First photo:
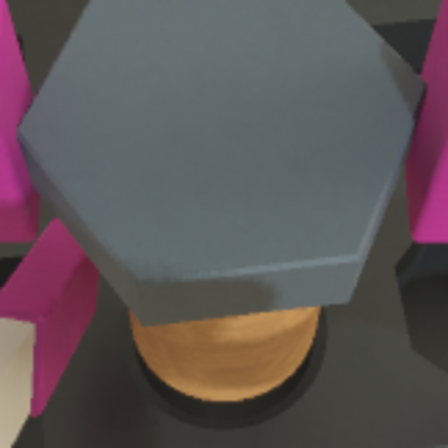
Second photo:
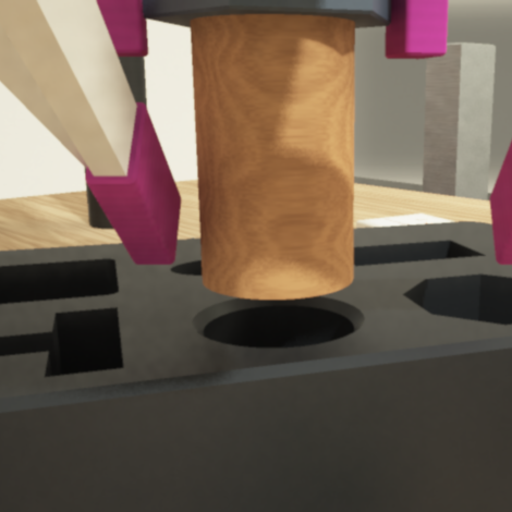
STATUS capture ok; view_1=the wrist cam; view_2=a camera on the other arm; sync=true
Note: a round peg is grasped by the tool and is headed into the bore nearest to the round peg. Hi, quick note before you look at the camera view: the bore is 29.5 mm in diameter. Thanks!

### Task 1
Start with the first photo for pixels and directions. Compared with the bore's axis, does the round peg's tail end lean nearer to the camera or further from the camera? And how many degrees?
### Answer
0 degrees
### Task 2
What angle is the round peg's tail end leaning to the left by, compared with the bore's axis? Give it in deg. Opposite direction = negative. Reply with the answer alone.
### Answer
0
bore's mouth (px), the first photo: [223, 328]
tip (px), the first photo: [223, 311]
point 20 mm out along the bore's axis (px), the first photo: [223, 279]
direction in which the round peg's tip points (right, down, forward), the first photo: [0.00, 0.42, 0.91]
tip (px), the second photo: [278, 278]
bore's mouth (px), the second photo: [279, 317]
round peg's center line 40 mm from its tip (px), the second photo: [273, 60]
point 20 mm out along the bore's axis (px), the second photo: [276, 216]
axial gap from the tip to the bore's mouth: 8.1 mm
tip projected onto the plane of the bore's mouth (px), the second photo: [279, 318]
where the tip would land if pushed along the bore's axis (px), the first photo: [223, 330]
